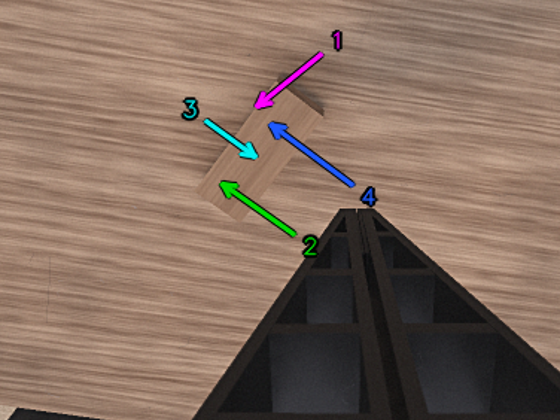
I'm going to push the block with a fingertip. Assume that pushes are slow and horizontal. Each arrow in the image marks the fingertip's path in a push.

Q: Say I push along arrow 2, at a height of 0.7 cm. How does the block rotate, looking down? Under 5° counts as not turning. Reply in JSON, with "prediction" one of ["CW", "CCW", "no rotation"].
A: {"prediction": "CW"}
